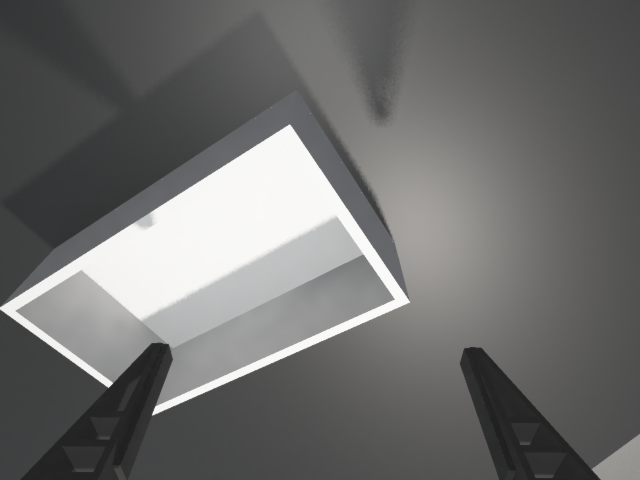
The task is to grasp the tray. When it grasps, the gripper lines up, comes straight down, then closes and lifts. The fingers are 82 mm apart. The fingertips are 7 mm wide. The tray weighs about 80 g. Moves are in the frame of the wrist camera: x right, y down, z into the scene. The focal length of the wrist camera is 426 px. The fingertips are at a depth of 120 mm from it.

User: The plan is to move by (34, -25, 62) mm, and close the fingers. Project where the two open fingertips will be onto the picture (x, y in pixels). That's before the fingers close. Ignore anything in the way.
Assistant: (300, 254) and (491, 257)

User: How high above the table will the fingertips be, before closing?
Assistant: 8 mm

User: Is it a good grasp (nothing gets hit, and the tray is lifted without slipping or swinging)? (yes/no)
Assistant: yes
